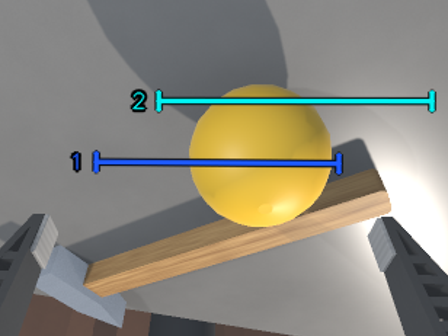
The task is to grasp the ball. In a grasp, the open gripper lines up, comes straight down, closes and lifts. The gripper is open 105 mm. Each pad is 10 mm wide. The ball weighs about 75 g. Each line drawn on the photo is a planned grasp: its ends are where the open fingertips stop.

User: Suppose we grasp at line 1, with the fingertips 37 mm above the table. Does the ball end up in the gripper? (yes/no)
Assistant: yes
